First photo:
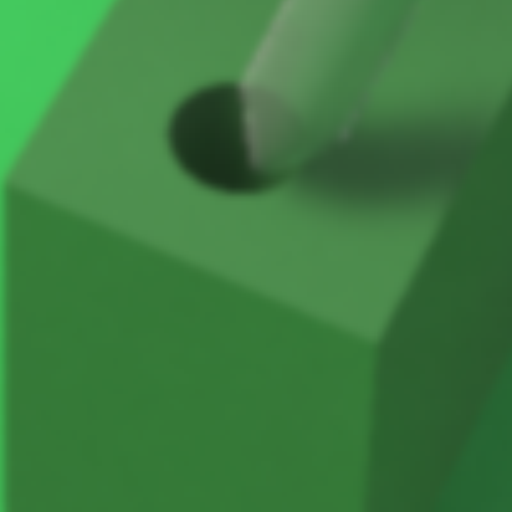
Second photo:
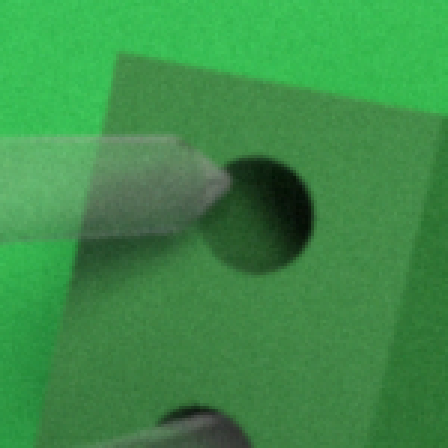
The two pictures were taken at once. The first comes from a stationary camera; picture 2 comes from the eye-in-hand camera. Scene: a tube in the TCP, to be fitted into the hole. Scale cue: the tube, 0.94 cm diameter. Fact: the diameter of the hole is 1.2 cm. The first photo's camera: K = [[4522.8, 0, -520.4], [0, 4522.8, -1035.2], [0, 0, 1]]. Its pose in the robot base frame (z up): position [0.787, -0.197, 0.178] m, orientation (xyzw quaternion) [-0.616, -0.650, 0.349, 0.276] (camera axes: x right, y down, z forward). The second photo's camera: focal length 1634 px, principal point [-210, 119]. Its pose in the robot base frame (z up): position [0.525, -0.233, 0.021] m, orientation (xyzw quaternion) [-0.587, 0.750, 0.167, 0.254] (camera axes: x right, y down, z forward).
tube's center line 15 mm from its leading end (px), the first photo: [323, 56]
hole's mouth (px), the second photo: [255, 215]
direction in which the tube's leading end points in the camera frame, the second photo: [0.79, 0.00, 0.62]
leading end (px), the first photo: [264, 161]
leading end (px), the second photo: [220, 182]
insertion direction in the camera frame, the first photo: [0.07, 0.79, 0.60]
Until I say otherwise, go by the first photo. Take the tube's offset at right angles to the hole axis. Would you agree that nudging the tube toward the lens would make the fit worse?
Yes
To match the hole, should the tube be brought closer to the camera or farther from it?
Farther
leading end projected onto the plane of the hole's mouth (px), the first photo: [264, 175]
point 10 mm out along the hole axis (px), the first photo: [240, 62]
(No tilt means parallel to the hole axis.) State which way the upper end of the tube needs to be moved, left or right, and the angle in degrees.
Left, 17 degrees
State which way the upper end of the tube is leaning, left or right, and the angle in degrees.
Right, 17 degrees
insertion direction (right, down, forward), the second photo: [0.58, 0.05, 0.81]
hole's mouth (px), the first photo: [237, 137]
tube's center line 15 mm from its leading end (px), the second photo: [122, 185]
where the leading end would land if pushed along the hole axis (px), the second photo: [227, 182]
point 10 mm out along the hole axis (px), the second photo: [219, 215]
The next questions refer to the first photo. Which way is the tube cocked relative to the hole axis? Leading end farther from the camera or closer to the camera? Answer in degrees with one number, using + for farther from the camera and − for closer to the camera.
0
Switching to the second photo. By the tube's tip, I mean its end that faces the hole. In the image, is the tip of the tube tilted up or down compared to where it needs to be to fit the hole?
up
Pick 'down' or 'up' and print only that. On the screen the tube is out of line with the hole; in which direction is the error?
up
